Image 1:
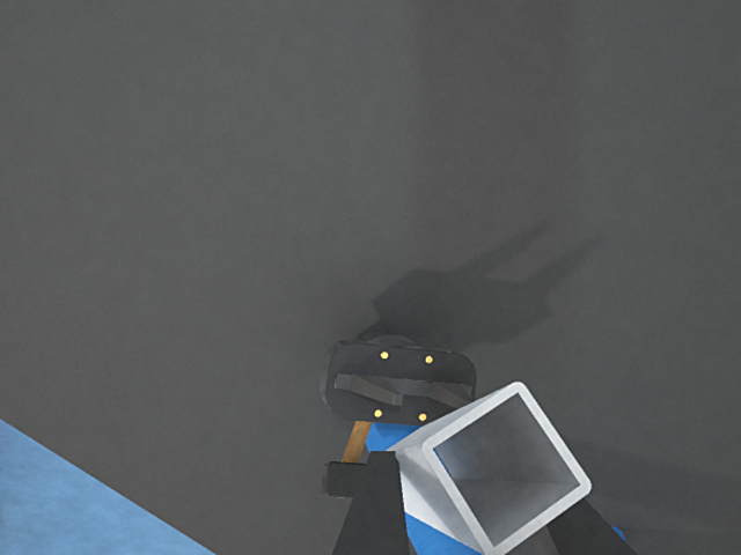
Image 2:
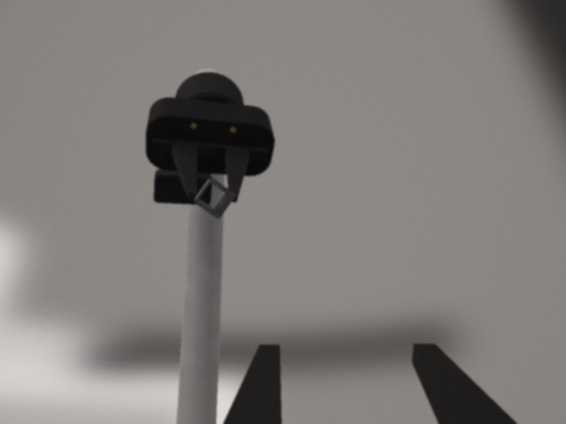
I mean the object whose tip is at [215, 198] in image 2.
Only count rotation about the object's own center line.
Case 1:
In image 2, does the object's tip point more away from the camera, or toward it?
Toward

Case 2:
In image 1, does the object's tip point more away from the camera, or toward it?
Away

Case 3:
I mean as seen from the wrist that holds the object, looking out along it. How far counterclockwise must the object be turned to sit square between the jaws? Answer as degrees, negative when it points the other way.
-32

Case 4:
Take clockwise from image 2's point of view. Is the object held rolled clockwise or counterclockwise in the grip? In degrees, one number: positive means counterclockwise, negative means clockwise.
-32
